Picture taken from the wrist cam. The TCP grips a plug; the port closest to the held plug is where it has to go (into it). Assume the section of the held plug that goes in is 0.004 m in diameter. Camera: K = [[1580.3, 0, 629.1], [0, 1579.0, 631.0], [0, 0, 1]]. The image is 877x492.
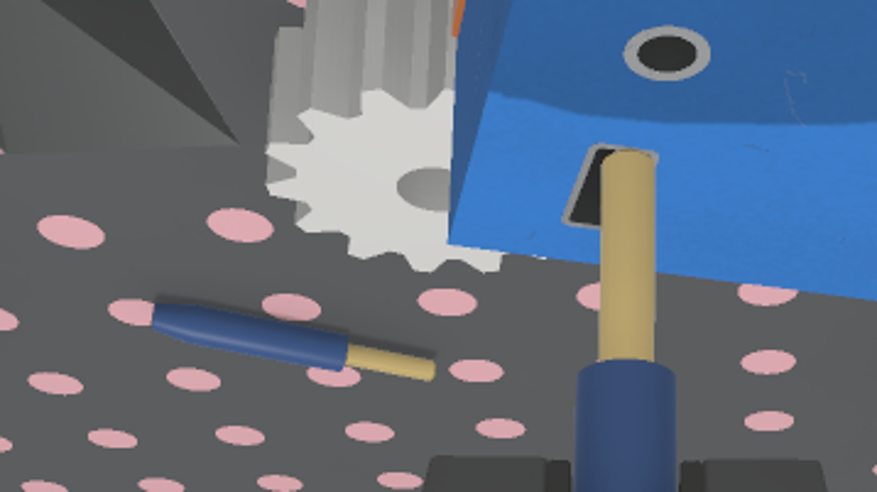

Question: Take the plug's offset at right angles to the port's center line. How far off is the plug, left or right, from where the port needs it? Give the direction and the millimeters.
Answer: 2.8 mm left
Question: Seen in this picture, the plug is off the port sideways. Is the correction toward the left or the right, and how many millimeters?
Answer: Toward the right, 2.8 mm
